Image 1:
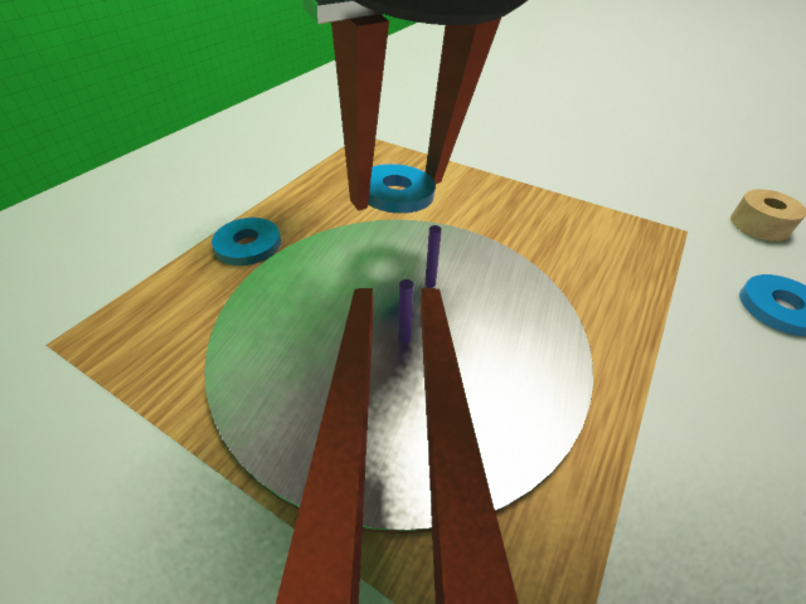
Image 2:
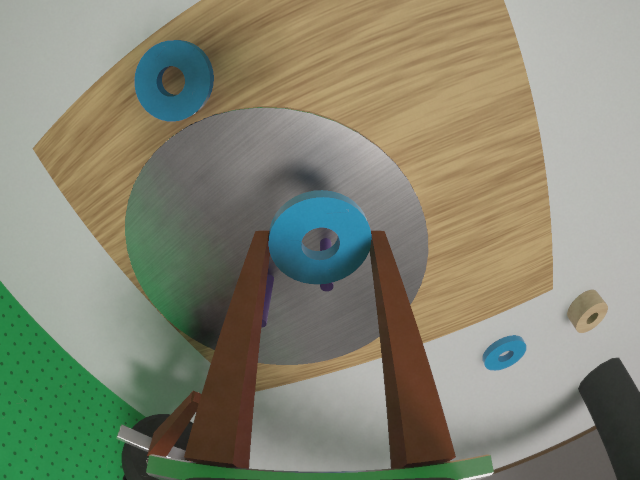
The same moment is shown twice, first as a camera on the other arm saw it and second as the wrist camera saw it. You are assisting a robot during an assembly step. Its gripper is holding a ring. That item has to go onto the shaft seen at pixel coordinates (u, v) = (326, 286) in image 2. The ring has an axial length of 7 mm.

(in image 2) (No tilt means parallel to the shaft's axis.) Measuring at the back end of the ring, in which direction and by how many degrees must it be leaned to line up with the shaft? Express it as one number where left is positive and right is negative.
+5°
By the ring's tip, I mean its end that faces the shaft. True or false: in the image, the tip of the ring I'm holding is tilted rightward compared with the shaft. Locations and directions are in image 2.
False
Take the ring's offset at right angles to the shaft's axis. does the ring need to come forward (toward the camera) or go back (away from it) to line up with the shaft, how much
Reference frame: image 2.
back, 31.6 mm
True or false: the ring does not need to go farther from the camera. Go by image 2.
False
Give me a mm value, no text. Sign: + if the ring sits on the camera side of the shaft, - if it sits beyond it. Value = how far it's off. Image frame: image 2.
31.6
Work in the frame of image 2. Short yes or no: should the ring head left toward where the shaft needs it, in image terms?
No
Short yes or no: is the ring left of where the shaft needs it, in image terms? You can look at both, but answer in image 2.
Yes
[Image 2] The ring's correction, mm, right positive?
3.0 mm
